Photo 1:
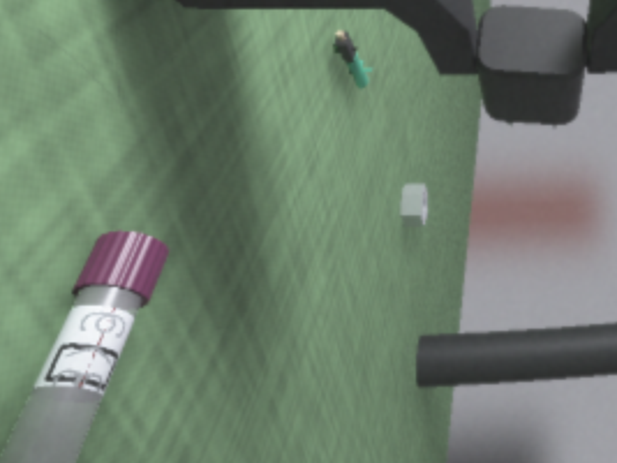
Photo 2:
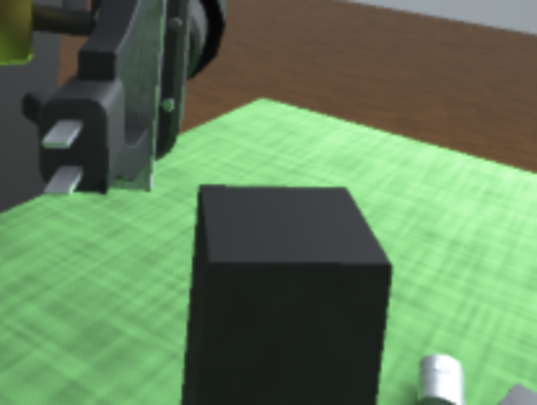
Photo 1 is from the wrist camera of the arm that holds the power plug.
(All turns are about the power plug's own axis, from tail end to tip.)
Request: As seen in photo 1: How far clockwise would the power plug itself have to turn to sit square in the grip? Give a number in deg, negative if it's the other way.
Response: -5
